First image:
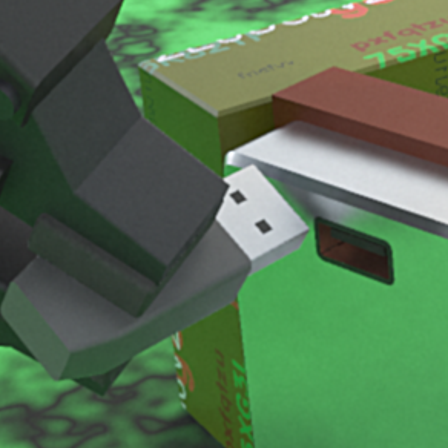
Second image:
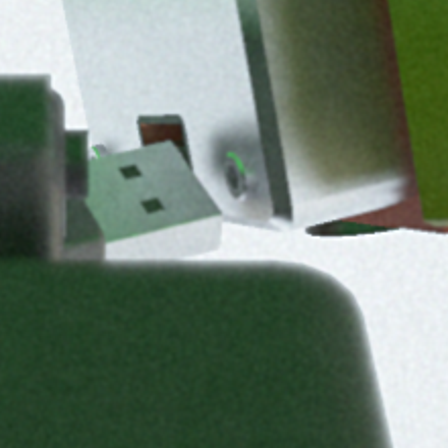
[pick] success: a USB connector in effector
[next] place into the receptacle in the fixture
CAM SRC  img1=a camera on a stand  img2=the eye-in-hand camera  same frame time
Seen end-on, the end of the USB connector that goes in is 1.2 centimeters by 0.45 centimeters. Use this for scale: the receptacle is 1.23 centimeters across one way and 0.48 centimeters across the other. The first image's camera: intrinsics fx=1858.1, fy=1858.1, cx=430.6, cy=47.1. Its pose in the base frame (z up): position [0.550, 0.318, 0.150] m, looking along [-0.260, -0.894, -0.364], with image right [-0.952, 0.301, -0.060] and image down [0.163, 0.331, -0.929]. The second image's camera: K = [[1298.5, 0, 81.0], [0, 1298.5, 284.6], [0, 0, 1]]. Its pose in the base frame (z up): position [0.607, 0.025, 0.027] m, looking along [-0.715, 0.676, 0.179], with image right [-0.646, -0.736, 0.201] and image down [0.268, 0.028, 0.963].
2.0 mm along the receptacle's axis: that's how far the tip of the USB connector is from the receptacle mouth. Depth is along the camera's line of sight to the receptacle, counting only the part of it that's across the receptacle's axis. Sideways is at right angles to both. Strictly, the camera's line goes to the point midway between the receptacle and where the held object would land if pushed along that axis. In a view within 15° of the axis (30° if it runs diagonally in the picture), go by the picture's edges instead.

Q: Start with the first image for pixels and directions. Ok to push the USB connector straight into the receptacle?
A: Not yet. Twist the USB connector 35° counterclockwise, as seen from its rear end. Shift the USB connector 9.9 mm down in the image and 7.3 mm toward the camera. Then push it straight in.

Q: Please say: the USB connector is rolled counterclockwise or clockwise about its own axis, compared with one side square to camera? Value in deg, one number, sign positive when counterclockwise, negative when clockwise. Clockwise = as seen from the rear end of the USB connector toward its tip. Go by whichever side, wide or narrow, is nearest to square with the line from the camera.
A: +22

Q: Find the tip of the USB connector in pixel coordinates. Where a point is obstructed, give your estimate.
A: (276, 205)

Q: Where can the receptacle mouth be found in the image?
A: (353, 250)

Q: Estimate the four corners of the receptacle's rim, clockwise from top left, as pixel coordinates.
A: (318, 221), (387, 246), (389, 280), (321, 254)

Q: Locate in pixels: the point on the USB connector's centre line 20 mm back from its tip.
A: (161, 265)

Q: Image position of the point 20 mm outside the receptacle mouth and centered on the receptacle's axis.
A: (241, 314)

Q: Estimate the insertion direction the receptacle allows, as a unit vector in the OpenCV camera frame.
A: [0.66, -0.31, 0.69]

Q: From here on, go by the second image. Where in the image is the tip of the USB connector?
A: (195, 193)

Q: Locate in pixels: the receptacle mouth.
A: (164, 145)

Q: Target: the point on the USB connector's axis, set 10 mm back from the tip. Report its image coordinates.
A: (97, 217)

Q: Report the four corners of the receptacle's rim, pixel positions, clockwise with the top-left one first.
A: (139, 123), (181, 122), (190, 170), (148, 166)

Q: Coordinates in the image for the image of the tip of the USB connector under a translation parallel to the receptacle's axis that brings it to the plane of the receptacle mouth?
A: (215, 188)

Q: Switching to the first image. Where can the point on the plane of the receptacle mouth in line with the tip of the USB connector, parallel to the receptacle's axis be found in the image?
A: (287, 200)

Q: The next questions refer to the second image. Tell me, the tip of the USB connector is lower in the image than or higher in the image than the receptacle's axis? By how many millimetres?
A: lower, 5.3 mm
